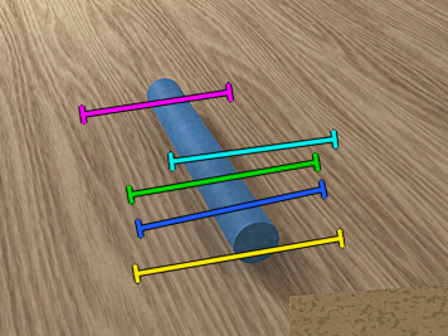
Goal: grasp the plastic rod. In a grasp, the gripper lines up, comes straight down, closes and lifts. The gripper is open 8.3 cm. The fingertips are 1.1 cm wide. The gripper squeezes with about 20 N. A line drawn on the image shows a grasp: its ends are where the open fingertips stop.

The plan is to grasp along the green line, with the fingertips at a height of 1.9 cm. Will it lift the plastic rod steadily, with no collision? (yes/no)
no
